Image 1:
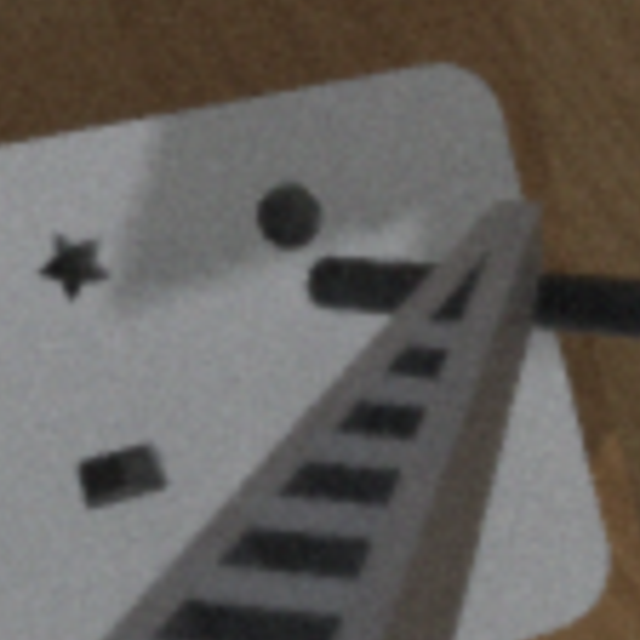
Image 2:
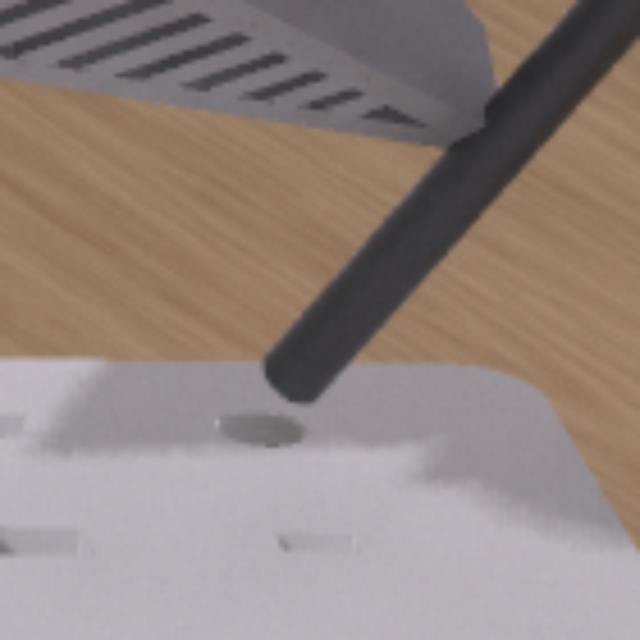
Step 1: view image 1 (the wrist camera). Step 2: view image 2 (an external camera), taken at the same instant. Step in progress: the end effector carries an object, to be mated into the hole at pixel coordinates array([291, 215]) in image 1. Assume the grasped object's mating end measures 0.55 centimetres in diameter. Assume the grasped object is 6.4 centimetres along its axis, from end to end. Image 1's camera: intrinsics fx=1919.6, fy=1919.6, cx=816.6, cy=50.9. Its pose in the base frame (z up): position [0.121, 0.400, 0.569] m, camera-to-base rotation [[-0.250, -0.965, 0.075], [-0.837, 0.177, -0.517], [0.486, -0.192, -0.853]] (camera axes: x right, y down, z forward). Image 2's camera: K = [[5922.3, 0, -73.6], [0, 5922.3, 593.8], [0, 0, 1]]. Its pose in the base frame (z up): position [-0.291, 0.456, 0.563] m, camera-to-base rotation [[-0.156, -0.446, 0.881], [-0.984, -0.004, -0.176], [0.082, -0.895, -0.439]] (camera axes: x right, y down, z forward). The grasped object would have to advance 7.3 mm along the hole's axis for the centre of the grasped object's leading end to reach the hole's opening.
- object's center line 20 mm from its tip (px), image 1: (473,294)
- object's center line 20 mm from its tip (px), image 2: (437,212)
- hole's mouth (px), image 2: (261,427)
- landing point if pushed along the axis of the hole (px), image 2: (275,467)
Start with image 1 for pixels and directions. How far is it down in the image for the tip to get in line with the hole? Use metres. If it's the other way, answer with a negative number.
-0.0075
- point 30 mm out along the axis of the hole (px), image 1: (374,177)
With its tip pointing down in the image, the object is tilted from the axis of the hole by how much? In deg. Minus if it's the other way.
-19
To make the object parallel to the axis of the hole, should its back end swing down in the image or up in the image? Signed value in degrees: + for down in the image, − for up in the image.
-19
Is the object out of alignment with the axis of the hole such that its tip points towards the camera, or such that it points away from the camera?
towards
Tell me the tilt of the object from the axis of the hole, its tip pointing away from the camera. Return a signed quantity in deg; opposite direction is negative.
-26
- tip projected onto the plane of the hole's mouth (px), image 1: (303,288)
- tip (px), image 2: (285,384)
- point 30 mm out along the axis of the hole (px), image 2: (302,81)
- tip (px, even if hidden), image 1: (321,281)
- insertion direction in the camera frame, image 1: [-0.49, 0.19, 0.85]
